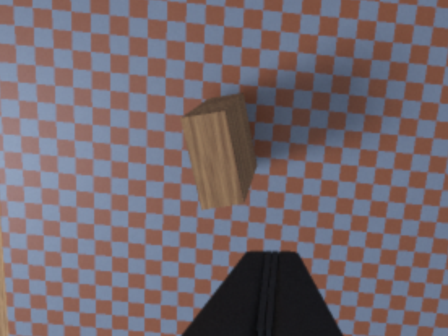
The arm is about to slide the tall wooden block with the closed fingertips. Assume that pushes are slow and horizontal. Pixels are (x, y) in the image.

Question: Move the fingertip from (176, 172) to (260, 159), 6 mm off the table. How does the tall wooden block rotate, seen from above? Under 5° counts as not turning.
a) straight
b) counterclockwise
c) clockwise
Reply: b
